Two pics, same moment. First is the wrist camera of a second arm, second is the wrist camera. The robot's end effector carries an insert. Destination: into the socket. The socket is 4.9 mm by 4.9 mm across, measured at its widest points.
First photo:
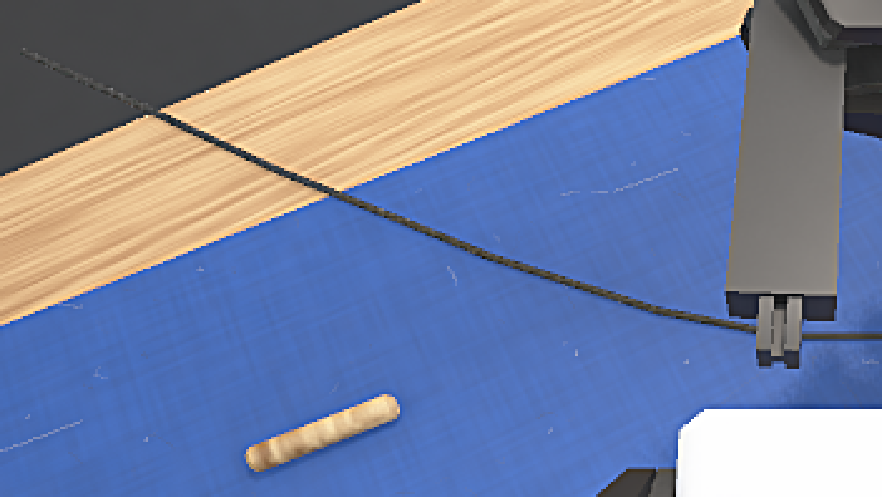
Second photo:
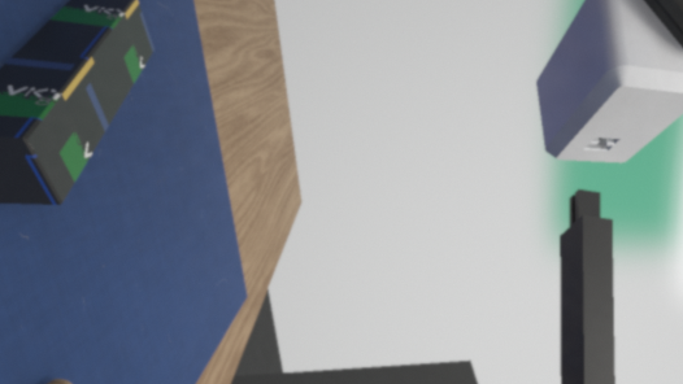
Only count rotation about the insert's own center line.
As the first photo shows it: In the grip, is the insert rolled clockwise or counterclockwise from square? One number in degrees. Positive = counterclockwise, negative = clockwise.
+23
